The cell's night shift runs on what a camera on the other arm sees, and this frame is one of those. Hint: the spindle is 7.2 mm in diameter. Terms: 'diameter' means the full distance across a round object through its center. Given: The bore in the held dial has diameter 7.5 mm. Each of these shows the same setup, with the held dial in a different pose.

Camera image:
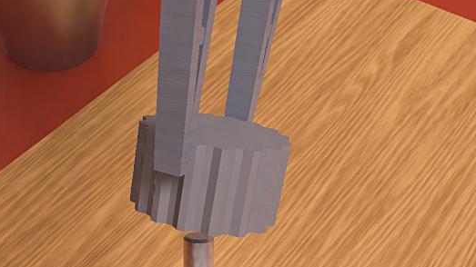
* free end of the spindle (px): [198, 235]
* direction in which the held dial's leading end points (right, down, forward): [-0.10, 0.95, 0.31]

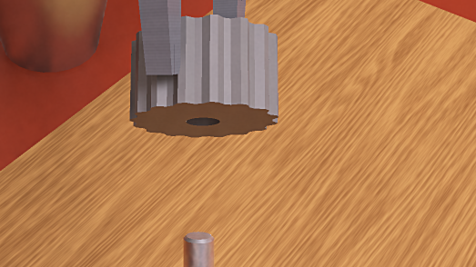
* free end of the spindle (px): [198, 235]
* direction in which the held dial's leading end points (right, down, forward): [-0.03, 0.99, -0.16]

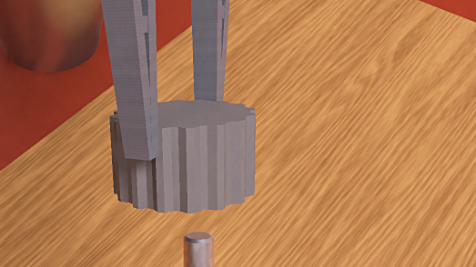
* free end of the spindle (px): [198, 235]
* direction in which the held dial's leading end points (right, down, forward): [0.06, 0.96, 0.28]

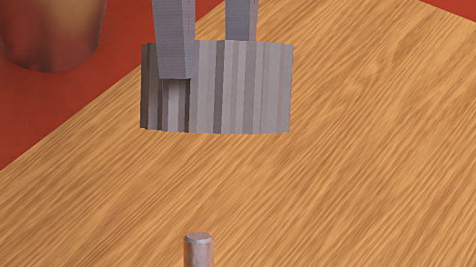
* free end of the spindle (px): [198, 235]
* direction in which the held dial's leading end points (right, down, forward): [-0.02, 0.99, 0.13]

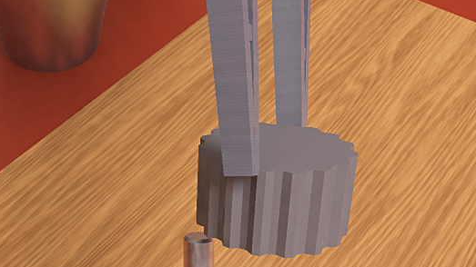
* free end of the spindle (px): [198, 235]
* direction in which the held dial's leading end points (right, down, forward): [0.02, 0.93, 0.37]

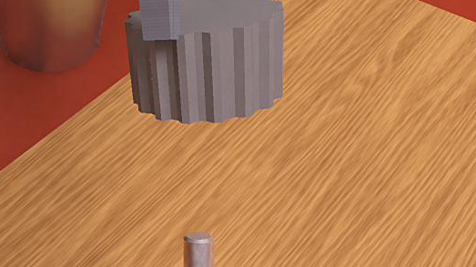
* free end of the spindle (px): [198, 235]
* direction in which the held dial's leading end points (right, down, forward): [0.12, 0.88, 0.47]
